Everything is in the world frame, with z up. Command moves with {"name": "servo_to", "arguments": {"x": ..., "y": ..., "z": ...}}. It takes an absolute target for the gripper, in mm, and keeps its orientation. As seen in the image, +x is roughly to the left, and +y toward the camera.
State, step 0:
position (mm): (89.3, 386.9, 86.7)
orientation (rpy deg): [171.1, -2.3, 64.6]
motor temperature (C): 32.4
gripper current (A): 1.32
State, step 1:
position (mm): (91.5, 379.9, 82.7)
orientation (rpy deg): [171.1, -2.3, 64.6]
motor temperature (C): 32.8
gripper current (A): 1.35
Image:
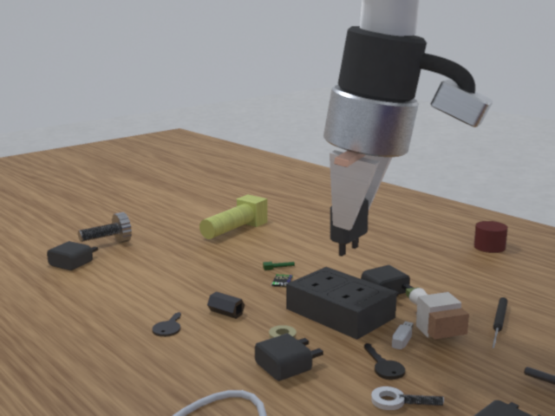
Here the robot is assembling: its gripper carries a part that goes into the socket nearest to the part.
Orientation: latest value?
[171.1, -2.3, 64.6]
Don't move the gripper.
{"name": "servo_to", "arguments": {"x": 91.5, "y": 379.9, "z": 82.7}}
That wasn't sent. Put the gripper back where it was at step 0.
{"name": "servo_to", "arguments": {"x": 89.3, "y": 386.9, "z": 86.7}}
